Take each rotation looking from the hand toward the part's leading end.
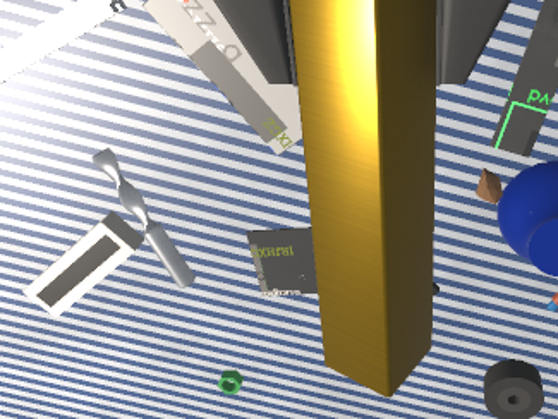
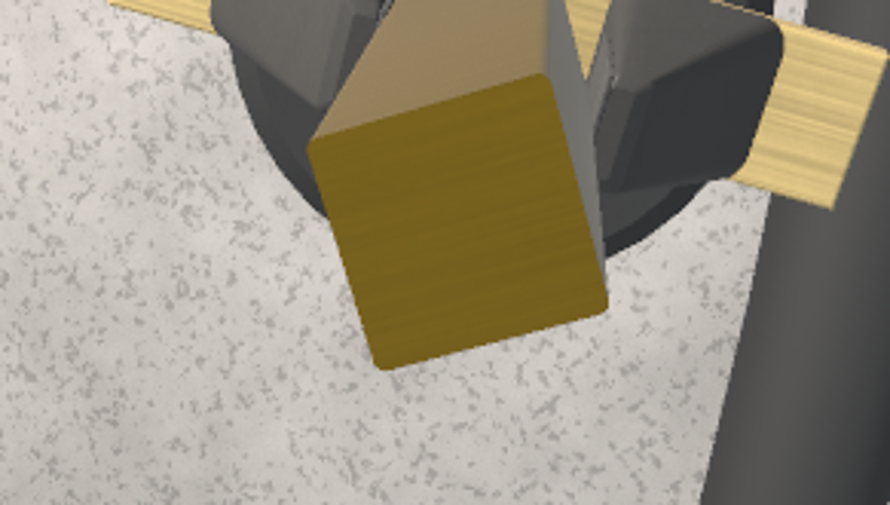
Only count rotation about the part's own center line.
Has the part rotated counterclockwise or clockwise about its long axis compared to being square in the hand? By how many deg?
clockwise, 32°
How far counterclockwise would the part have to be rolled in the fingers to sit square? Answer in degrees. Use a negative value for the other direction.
32
